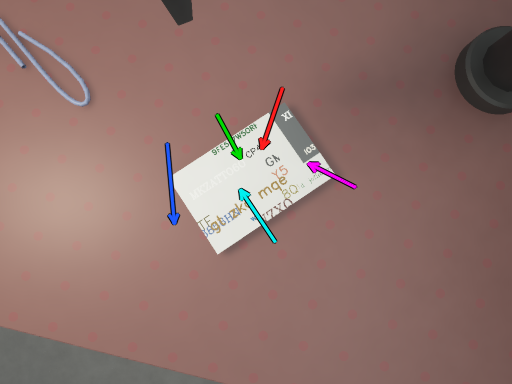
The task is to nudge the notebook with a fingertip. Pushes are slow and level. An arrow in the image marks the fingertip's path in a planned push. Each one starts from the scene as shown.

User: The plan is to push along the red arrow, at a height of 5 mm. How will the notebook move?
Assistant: It slides, and turns clockwise by about 15° (seen from above).

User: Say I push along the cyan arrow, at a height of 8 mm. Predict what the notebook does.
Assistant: It slides, and turns clockwise by about 20° (seen from above).
